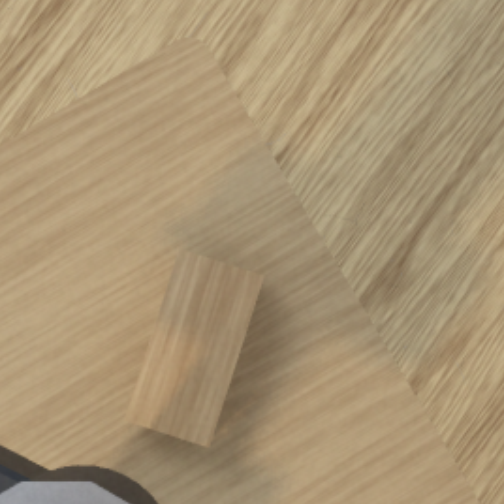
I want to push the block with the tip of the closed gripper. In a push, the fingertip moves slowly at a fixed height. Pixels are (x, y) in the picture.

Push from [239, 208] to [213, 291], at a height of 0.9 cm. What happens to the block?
It slides along with almost no turn.
